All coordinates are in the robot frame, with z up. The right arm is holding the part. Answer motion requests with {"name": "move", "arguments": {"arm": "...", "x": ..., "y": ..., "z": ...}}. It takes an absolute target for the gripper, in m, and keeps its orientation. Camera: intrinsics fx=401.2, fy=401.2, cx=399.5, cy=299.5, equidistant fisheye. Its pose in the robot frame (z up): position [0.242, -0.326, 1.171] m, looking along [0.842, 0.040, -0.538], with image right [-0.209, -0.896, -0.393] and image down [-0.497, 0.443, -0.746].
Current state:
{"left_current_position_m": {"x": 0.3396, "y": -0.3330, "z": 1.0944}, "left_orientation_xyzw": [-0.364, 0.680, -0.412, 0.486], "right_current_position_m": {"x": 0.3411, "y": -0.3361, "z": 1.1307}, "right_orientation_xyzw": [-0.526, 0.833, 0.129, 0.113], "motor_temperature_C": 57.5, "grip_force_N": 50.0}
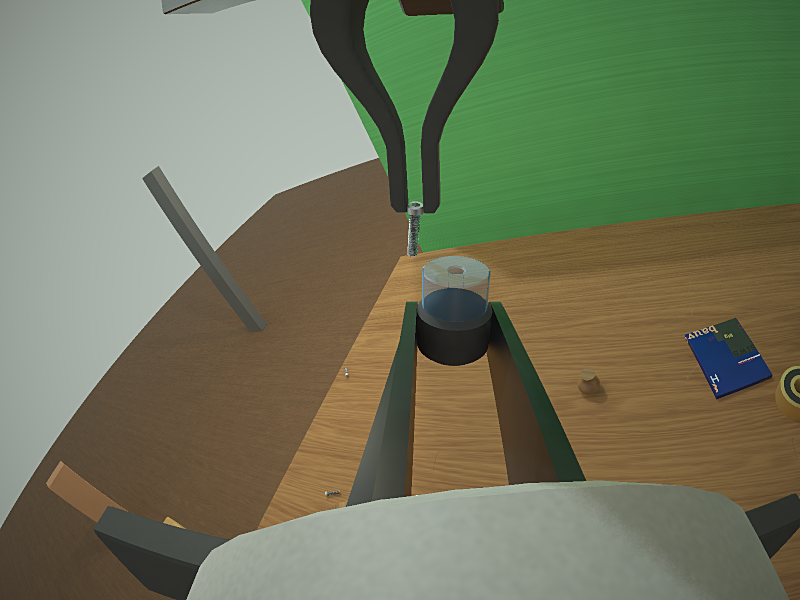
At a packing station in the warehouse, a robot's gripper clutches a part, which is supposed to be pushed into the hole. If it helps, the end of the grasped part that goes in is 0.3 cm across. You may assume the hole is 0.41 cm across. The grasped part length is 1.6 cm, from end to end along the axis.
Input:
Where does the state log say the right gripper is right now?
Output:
{"x": 0.3411, "y": -0.3361, "z": 1.1307}
